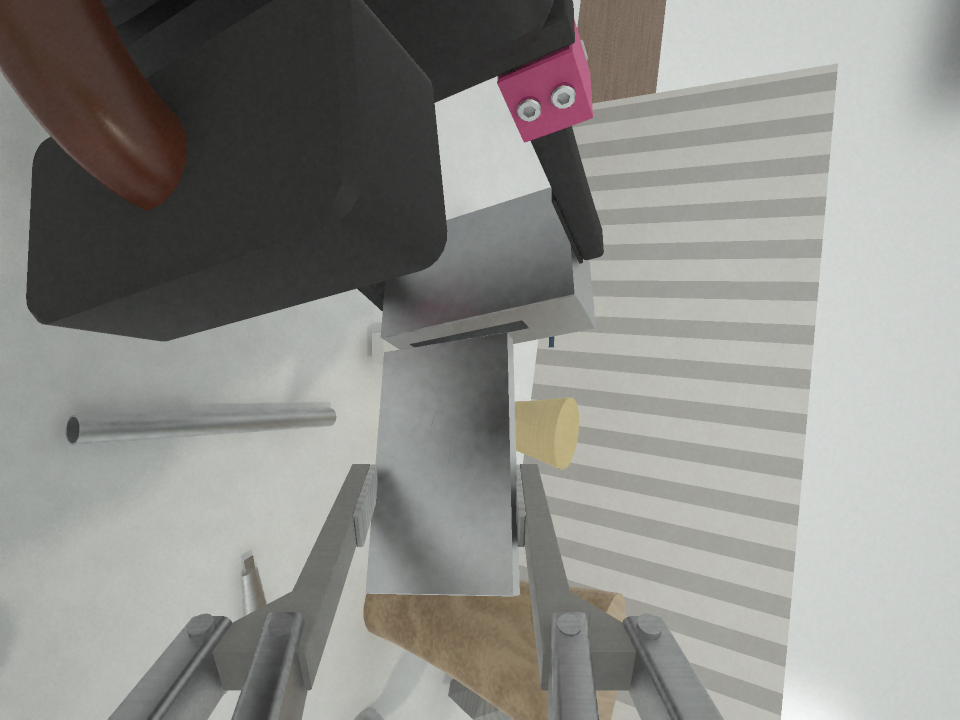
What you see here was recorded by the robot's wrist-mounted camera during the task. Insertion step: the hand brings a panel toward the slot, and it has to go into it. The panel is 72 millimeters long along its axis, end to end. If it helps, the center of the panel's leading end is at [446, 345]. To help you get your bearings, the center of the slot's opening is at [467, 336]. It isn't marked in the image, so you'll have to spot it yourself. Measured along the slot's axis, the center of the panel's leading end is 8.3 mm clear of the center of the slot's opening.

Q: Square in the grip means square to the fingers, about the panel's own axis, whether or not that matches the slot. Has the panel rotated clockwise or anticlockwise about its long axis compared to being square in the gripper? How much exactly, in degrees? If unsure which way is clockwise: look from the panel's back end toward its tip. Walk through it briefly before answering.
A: Across its tip, its midline runs from [388, 355] to [510, 335]
Square in the fingers, that would run from [380, 345] to [513, 345]
So it's rolled about 21° anticlockwise
=> anticlockwise, 21°
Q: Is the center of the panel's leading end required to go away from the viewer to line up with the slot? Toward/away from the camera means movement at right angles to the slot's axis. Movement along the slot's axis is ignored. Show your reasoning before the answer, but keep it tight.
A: Tip at [446, 345], slot at [467, 336]
Gap along the axis ≈ 8.3 mm
Pushed straight in, it lands at [447, 322]
Its miss has a component of 13.7 px toward the viewer
Scale that way ≈ 1.3 px/mm
Offset = 13.7 / 1.3 = 10.5 mm
=> yes
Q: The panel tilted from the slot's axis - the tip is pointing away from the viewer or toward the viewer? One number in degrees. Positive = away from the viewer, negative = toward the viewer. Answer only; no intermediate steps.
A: 0
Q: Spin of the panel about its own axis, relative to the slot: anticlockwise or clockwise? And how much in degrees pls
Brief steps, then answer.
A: Across its tip, its midline runs from [388, 355] to [510, 335]
Matched to the slot, that would run from [391, 357] to [508, 333]
So it's rolled about 5° clockwise
=> clockwise, 5°
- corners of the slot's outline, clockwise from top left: [409, 344], [522, 320], [529, 328], [418, 350]
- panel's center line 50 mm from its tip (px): [442, 509]
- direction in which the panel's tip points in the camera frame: [0.00, -0.93, 0.38]
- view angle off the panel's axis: 66°
